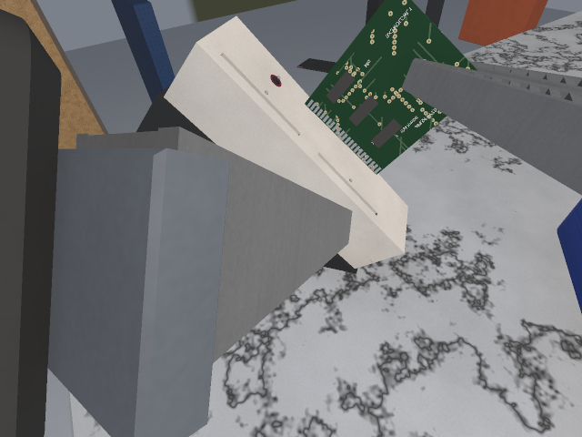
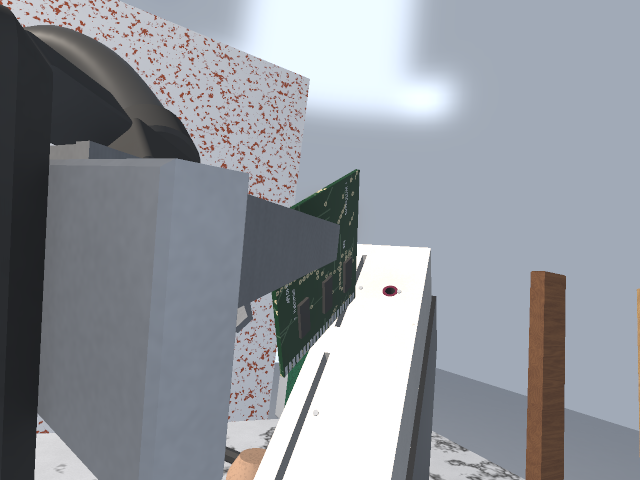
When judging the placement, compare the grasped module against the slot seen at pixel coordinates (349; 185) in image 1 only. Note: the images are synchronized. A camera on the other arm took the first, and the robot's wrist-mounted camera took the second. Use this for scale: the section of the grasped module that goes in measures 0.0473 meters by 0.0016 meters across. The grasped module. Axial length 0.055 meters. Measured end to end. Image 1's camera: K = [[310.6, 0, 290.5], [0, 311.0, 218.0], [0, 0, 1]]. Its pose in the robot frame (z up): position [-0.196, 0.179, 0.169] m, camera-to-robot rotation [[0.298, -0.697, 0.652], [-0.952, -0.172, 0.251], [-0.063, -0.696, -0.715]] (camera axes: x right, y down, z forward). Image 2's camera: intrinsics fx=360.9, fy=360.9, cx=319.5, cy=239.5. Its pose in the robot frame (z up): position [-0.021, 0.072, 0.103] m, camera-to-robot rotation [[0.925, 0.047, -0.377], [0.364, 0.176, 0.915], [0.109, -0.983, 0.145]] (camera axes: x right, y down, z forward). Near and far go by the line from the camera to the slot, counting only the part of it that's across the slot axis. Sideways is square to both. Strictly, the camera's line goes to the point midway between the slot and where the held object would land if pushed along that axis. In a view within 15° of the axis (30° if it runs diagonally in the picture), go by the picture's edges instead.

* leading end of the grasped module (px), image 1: (341, 139)
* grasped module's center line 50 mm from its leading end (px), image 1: (431, 45)
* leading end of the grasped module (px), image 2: (322, 332)
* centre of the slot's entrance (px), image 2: (305, 410)
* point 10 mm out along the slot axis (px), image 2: (298, 393)
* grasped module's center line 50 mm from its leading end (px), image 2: (319, 206)
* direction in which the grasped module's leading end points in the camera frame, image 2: [0.02, 0.87, 0.49]
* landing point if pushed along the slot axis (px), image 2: (329, 355)
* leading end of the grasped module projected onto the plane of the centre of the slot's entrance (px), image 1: (320, 153)
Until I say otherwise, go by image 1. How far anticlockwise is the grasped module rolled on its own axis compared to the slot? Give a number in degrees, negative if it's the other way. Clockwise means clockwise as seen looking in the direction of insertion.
-13
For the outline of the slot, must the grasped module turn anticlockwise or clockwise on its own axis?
anticlockwise
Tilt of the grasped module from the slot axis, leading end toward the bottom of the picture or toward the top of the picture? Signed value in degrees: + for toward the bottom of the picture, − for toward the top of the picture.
11
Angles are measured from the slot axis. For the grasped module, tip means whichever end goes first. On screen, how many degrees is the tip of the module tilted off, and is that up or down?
11°, down
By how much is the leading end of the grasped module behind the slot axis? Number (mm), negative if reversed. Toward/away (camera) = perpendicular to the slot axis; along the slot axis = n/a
-8
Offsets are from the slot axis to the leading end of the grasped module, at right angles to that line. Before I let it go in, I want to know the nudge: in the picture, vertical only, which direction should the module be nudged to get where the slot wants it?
Down
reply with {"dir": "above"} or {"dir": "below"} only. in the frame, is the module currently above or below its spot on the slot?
{"dir": "above"}
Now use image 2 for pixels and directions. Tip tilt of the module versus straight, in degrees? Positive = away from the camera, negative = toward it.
-3°
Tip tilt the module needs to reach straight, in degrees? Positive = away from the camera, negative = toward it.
+3°
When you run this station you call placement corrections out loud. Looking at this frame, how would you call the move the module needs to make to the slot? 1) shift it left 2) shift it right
1
